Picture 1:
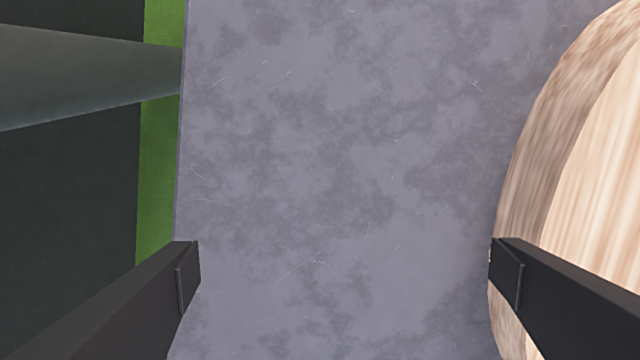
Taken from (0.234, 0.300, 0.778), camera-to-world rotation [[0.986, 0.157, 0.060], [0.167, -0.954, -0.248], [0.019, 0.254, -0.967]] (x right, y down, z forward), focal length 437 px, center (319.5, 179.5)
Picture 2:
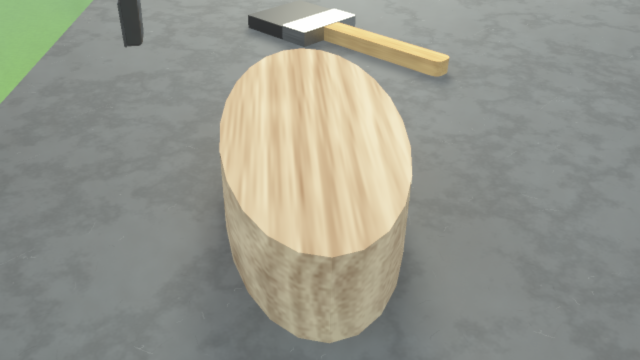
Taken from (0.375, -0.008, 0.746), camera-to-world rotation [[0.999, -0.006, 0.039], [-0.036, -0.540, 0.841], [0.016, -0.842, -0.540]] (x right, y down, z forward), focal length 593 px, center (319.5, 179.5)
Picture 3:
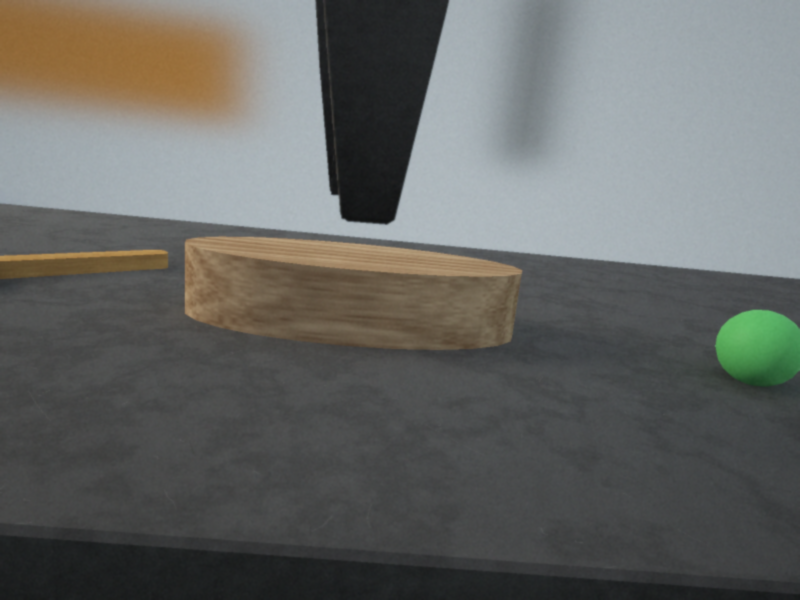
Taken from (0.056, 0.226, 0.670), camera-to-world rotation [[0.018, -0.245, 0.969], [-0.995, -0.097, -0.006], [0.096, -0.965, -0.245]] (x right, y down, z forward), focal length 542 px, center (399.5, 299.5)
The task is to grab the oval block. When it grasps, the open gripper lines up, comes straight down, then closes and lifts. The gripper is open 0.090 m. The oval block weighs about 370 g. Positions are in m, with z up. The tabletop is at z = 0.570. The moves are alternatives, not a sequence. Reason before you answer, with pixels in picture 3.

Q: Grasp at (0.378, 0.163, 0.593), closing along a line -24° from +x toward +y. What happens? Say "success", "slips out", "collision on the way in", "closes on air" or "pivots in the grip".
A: Open fingertips: (477, 318) and (515, 290)
Their height above the table: 0.023 m
Way in: clear.
The fingers overlap it by 0.020 m from their tips.
They meet a corner or a slope.
That's too steep for friction to hold.
Answer: slips out

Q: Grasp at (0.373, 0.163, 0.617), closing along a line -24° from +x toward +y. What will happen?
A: Open fingertips: (485, 276) and (523, 256)
Their height above the table: 0.047 m
Way in: clear.
Between the pads: nothing. They close 0.005 m short of it.
Answer: The fingers miss it, and close on air.
